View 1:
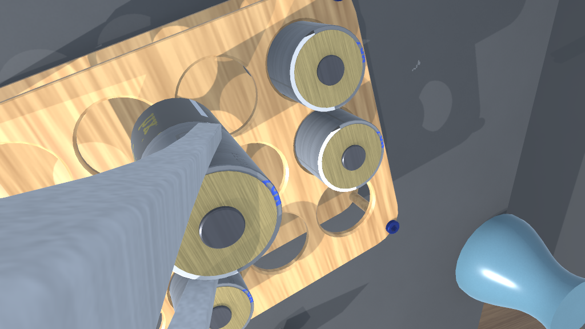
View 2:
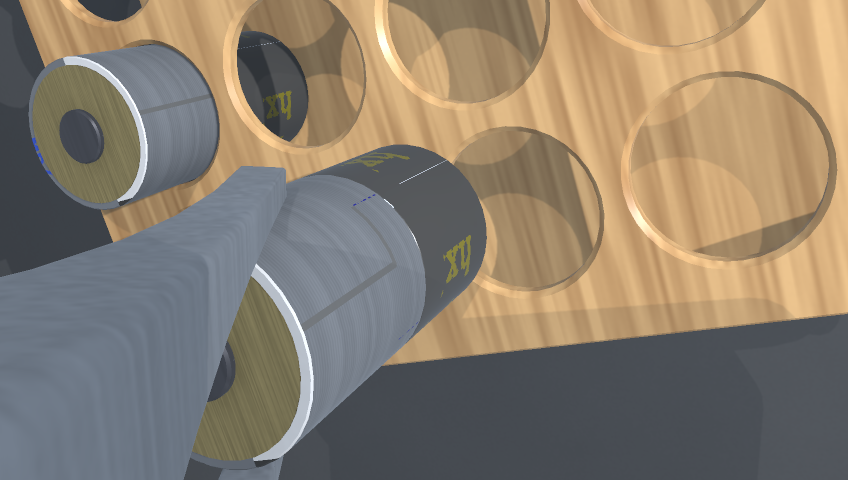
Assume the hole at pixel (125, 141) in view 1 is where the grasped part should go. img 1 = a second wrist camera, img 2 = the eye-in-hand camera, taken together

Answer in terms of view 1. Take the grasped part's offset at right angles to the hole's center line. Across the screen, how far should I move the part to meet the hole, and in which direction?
14 mm to the left
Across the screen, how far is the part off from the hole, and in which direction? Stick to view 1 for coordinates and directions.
14 mm to the right
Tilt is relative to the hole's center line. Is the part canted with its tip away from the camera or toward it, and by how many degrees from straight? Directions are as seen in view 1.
Tip toward the camera, 2°
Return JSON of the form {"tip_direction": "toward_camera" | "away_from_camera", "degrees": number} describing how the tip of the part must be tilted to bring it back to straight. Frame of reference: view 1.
{"tip_direction": "away_from_camera", "degrees": 2}
